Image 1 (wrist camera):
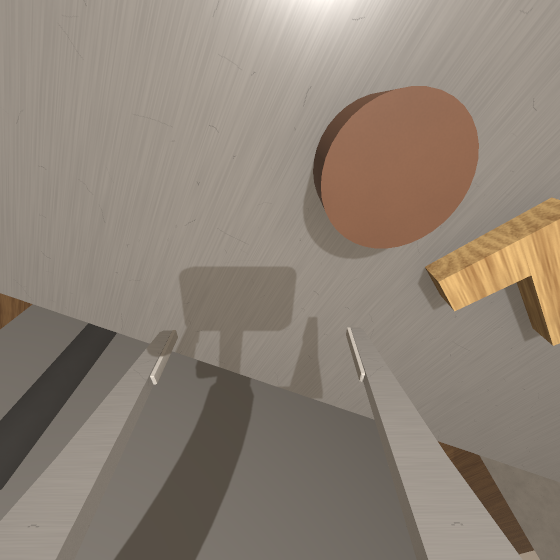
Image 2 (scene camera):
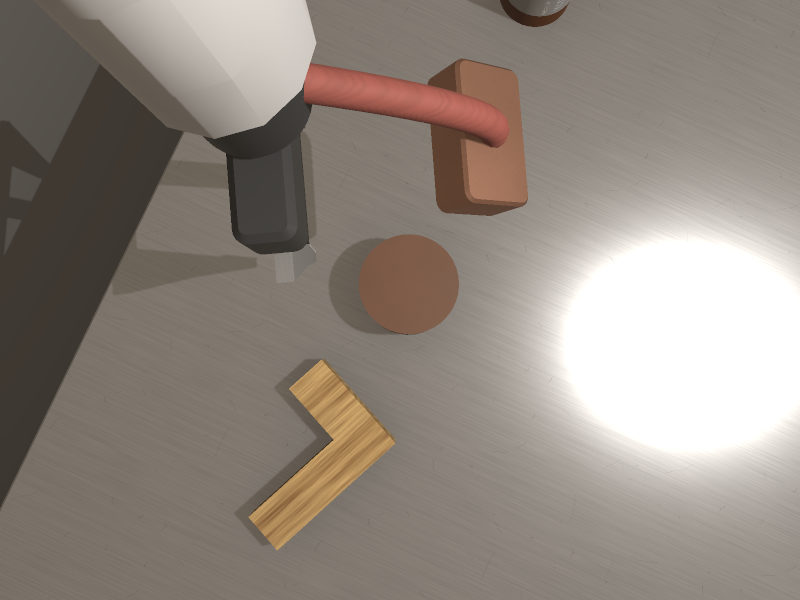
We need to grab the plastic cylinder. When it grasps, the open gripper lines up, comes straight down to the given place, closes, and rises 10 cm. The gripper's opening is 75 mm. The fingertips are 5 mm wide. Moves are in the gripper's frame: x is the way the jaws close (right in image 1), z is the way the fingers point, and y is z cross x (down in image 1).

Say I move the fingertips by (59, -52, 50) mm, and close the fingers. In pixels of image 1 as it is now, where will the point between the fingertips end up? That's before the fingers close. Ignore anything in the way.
(381, 181)

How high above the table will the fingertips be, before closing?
14 mm

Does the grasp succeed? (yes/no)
yes

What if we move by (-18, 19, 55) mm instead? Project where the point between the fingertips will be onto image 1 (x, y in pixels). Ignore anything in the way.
(240, 294)

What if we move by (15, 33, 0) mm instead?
(294, 379)

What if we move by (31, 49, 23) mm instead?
(318, 364)
